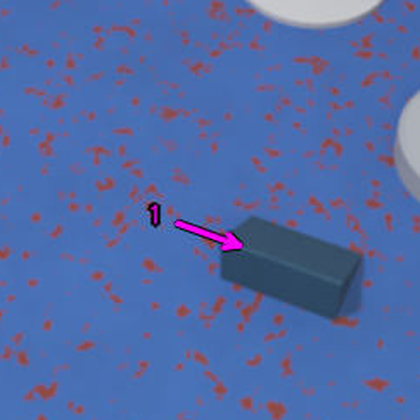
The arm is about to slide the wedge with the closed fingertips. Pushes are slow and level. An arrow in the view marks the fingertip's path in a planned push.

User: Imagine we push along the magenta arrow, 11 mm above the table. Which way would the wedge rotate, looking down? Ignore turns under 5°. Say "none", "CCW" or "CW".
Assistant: none
